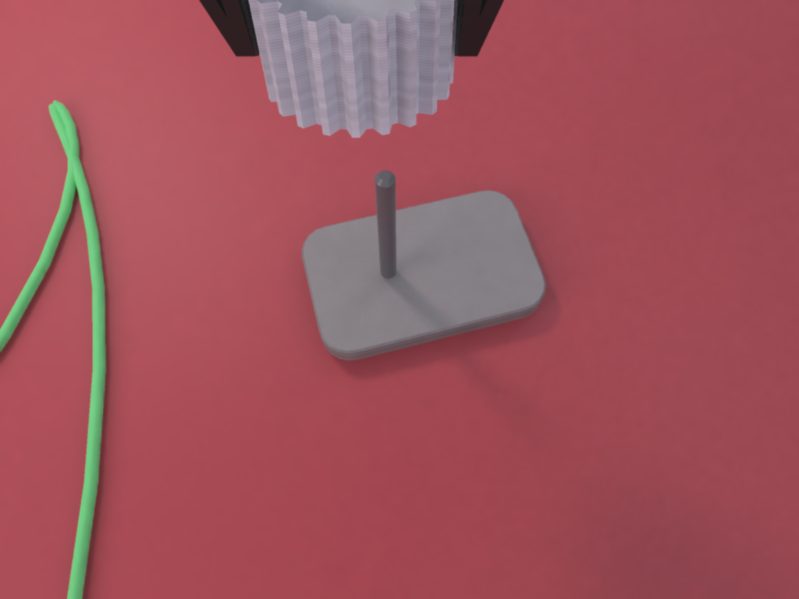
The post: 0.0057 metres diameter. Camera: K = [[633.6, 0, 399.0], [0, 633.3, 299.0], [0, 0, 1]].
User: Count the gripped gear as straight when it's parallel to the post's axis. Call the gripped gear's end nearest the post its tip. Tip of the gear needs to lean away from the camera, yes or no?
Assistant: Yes

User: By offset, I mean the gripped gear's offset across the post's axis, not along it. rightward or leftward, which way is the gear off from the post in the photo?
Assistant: leftward

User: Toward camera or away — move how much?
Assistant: 1 mm away from the camera.

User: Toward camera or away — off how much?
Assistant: 1 mm toward the camera.
